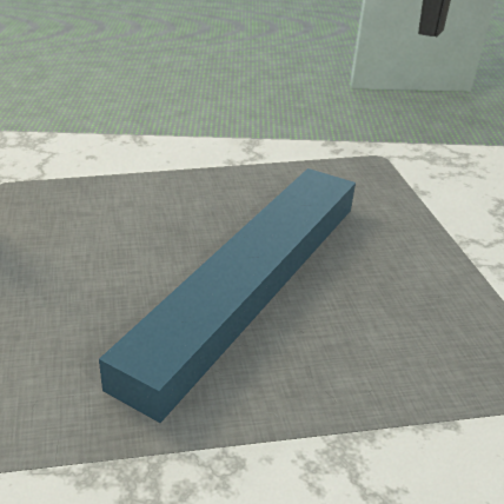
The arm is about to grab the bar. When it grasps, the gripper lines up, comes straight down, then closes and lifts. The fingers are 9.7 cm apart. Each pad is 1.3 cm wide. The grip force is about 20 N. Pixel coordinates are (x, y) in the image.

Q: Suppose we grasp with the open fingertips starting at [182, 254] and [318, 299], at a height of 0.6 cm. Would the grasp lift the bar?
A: Yes
